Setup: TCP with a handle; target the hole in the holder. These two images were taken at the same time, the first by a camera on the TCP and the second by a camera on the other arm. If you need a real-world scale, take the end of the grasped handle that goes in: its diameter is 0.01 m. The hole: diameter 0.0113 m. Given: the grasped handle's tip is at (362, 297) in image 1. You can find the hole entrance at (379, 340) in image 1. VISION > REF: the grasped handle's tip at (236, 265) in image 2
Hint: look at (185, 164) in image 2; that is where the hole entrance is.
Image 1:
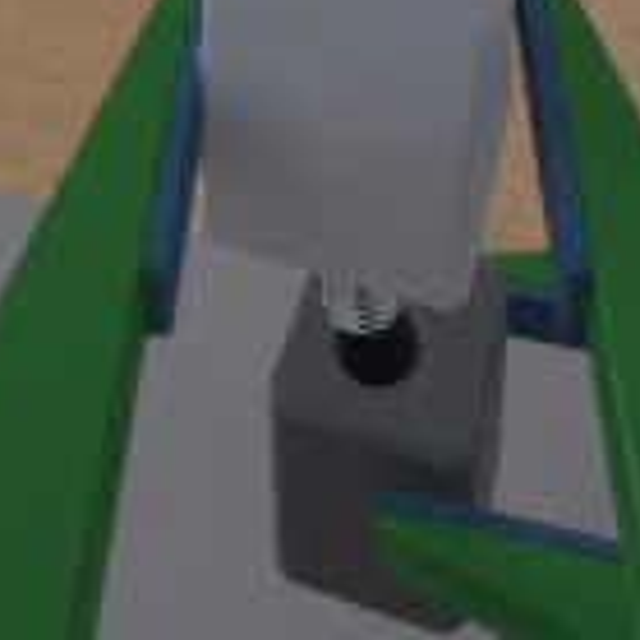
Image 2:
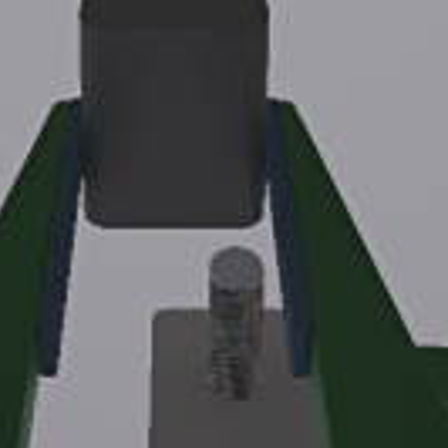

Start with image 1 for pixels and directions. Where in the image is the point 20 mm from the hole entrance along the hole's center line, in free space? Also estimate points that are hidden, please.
(379, 232)

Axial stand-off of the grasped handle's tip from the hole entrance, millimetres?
20 mm

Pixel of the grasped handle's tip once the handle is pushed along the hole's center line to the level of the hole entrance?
(362, 407)

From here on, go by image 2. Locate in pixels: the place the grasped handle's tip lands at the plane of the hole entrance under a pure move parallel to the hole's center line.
(238, 166)

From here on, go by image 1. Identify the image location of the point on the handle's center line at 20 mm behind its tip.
(364, 177)

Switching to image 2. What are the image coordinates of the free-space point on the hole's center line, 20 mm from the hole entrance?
(185, 265)

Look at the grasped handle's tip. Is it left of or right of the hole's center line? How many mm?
9 mm right

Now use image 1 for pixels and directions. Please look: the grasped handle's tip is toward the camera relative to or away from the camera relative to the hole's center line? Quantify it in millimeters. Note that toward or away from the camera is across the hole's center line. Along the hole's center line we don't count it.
9 mm toward
